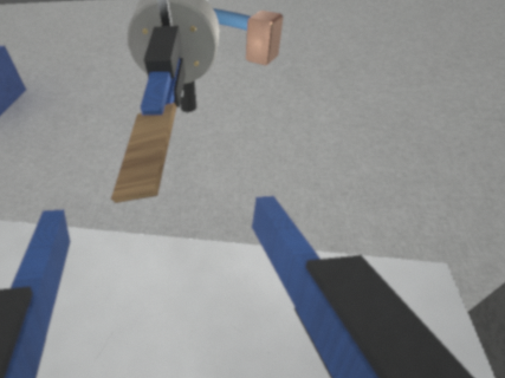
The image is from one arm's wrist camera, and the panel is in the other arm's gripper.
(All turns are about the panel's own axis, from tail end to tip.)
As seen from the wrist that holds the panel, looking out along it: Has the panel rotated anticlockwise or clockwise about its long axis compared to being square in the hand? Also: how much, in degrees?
clockwise, 20 deg

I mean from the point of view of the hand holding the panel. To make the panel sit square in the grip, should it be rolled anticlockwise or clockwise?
anticlockwise

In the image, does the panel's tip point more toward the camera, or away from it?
toward
